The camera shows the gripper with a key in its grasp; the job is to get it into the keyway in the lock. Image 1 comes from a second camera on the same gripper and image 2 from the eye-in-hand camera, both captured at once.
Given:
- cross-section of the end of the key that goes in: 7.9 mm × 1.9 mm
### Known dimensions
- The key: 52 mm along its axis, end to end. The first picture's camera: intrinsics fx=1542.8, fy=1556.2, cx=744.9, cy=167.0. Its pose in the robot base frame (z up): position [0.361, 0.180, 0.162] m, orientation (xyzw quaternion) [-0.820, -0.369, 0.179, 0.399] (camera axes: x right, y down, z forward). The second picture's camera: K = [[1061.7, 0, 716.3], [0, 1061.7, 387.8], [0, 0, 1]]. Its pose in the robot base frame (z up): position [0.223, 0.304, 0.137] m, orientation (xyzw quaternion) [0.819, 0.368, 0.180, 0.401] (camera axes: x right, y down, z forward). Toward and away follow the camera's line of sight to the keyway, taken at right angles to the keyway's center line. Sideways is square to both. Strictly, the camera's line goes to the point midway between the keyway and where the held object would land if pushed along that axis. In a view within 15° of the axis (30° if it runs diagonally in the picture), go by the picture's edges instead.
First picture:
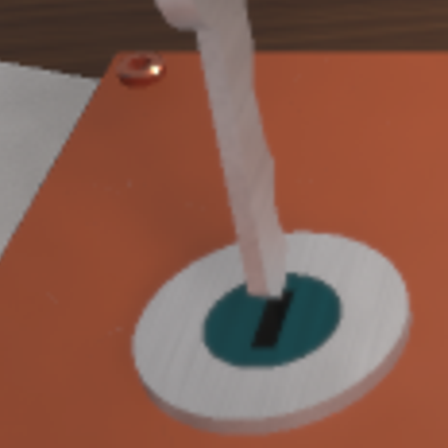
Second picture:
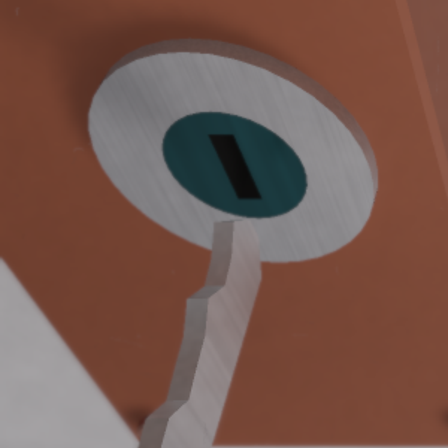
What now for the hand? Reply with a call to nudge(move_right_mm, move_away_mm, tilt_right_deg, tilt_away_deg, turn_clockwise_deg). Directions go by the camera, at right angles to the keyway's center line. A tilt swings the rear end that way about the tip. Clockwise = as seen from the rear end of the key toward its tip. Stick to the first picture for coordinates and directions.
nudge(-0.7, 2.9, -3, 1, 0)
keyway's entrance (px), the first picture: (272, 319)
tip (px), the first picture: (272, 289)
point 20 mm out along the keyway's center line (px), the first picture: (232, 163)
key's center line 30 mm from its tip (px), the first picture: (224, 28)
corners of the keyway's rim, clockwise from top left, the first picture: (270, 290), (294, 290), (275, 349), (249, 349)
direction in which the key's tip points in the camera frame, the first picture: [-0.05, 0.79, 0.61]
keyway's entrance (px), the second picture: (236, 167)
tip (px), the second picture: (244, 228)
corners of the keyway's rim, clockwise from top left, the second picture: (207, 133), (233, 133), (262, 199), (238, 199)
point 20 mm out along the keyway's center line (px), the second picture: (174, 314)
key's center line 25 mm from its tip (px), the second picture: (179, 433)
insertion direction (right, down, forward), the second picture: [0.00, -0.79, 0.61]
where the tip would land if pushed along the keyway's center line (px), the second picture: (261, 185)
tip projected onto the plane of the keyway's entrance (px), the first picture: (284, 336)
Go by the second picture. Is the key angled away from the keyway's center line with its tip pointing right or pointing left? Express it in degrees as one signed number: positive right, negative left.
-2
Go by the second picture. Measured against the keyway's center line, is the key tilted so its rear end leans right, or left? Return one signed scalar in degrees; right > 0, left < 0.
2
